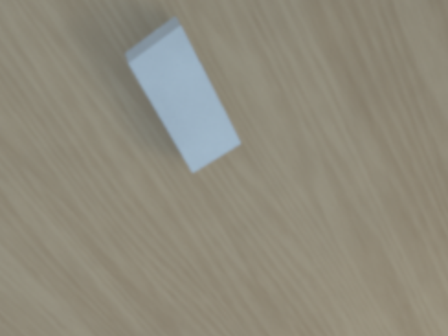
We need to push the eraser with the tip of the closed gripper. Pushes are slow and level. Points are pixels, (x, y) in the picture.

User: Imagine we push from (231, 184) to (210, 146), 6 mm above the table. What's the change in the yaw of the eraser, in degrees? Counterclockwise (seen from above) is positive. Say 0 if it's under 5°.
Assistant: 0
